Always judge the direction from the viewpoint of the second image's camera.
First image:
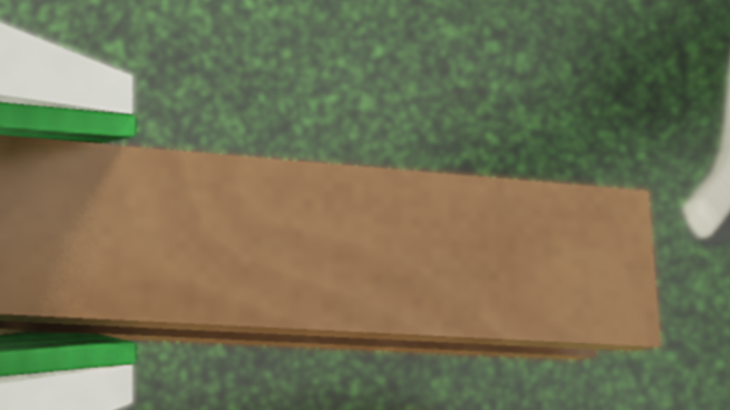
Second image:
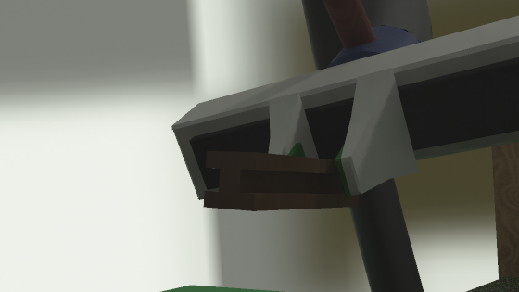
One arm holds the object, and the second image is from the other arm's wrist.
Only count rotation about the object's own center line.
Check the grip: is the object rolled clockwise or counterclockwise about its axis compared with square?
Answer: Clockwise
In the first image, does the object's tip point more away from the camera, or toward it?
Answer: Away
